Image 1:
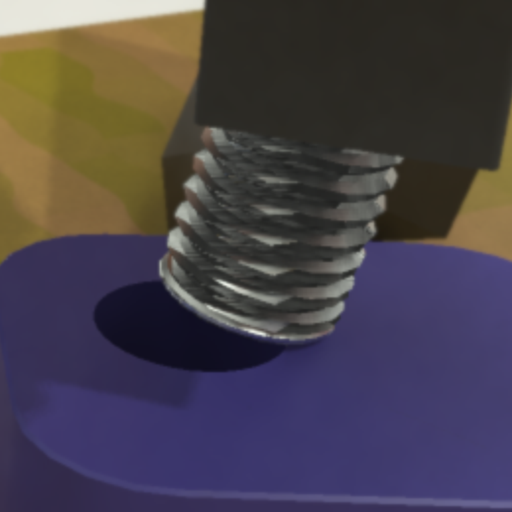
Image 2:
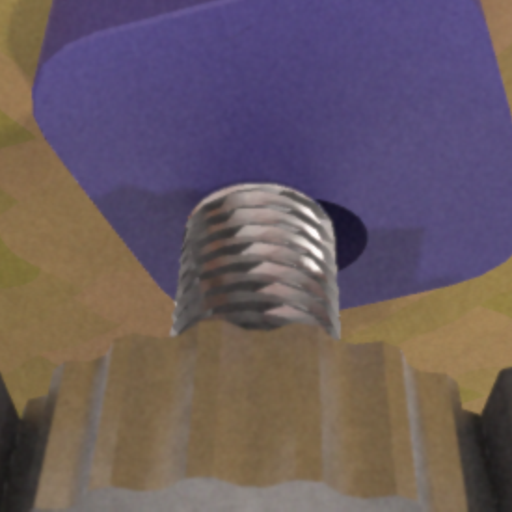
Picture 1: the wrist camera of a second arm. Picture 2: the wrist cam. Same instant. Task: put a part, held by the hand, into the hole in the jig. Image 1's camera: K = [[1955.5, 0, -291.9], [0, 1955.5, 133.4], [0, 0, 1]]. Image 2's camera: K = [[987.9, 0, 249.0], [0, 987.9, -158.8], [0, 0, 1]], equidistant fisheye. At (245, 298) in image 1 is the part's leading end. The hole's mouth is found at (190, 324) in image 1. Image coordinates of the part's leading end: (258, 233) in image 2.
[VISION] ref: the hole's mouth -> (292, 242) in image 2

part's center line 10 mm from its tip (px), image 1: (282, 197)
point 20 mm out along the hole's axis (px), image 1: (215, 107)
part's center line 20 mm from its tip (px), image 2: (254, 381)
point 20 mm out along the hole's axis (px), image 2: (298, 405)
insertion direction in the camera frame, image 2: [0.00, -0.53, 0.85]
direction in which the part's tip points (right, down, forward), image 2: [0.03, -0.36, 0.93]
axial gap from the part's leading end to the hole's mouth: 1.5 mm
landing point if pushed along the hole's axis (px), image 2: (258, 221)
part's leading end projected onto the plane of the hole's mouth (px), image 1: (243, 313)
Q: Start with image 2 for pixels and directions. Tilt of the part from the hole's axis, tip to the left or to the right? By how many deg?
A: right, 1°
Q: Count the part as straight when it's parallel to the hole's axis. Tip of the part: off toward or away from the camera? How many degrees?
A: Away, 11°
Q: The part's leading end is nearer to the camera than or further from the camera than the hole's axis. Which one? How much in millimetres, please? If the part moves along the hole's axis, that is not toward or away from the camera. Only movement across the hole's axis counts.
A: nearer, 4.0 mm
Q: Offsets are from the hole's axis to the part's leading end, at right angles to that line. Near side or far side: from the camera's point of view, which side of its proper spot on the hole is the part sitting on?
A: Near side
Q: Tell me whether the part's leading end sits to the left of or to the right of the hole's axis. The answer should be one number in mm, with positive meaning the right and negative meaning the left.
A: -3.6
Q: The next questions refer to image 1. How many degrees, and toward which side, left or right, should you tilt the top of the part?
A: 11 degrees, left
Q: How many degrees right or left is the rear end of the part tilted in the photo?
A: 11° right.
